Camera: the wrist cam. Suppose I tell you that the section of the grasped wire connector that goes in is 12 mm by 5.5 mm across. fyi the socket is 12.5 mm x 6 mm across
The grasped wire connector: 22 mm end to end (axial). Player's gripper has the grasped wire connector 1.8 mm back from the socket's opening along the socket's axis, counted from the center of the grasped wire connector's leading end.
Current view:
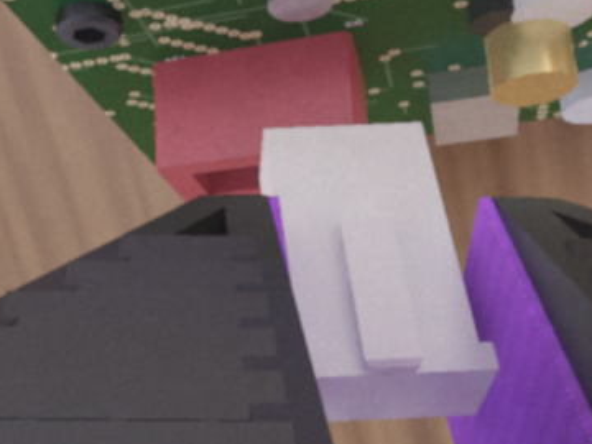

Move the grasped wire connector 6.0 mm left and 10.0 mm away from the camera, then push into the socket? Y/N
No. Tilt the grasped wire connector's tail end 4° left and 22° away from the camera, pivoting on its tip. Roll it 17° counterclockwise, as seen from its tail end. Then make that move, and slide it straight in.
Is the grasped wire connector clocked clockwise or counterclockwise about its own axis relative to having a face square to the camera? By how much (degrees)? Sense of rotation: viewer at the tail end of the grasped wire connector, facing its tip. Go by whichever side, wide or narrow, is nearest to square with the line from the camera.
Clockwise, 14°
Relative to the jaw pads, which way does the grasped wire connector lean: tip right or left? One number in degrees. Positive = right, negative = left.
-3
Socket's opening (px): (267, 176)
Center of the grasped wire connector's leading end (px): (337, 148)
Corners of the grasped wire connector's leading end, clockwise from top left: (263, 126), (420, 119), (408, 168), (259, 175)
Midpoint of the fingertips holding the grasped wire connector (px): (364, 300)
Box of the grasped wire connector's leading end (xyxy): [259, 119, 420, 175]
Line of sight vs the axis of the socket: 70°
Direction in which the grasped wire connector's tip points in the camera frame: [-0.04, -0.81, 0.59]
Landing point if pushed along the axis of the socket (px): (336, 127)
